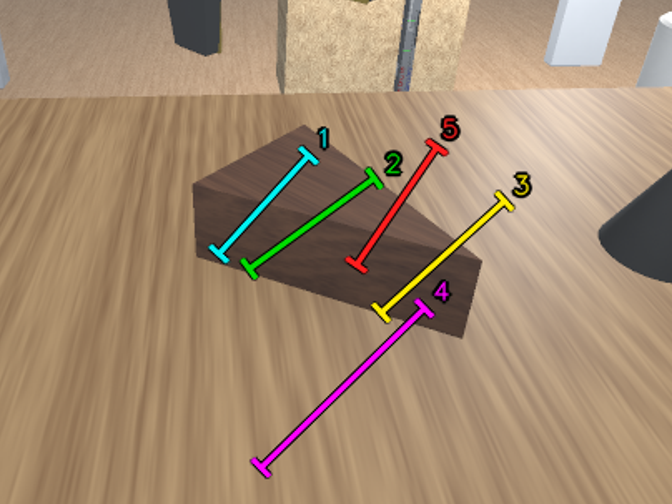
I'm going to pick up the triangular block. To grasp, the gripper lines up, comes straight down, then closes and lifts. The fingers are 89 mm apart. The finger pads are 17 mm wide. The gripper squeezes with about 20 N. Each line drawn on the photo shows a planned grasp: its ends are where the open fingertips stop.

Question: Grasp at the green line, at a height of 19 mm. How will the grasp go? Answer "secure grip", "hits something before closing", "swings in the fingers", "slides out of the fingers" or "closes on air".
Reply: secure grip
